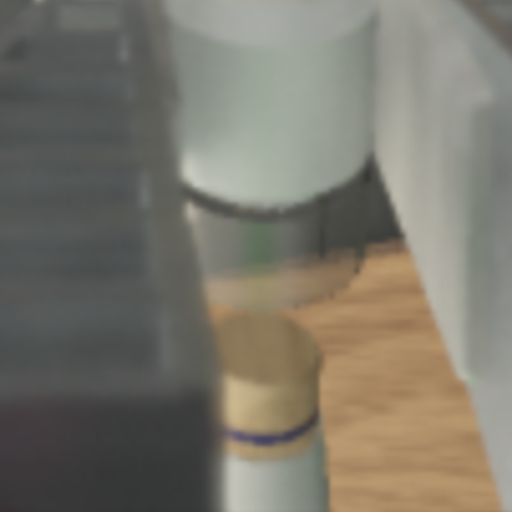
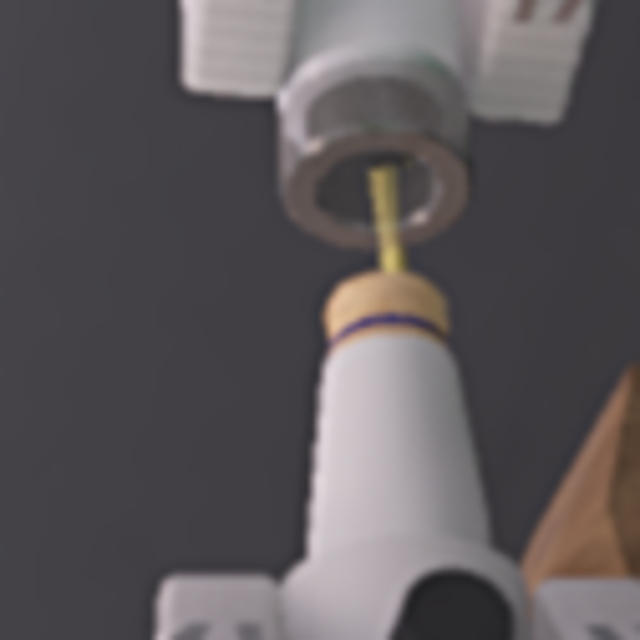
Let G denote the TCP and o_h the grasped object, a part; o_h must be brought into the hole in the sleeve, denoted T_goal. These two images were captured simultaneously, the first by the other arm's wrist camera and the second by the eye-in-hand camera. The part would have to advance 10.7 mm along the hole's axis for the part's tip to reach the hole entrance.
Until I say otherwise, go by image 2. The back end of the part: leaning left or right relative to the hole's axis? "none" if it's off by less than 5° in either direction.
none

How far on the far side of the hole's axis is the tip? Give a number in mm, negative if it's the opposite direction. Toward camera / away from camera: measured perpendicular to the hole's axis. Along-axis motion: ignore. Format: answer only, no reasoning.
2

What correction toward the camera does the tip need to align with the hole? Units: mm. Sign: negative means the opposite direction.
2

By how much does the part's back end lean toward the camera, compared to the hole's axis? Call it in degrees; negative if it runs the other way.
0.0
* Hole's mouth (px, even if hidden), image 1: [258, 249]
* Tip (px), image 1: [260, 347]
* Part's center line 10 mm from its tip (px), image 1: [257, 450]
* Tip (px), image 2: [386, 306]
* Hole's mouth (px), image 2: [377, 191]
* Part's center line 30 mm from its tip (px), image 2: [405, 624]
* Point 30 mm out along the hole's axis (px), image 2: [394, 486]
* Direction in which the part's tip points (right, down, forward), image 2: [0.00, -0.78, 0.63]
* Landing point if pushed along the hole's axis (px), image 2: [380, 209]
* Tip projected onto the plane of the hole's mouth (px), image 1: [264, 232]
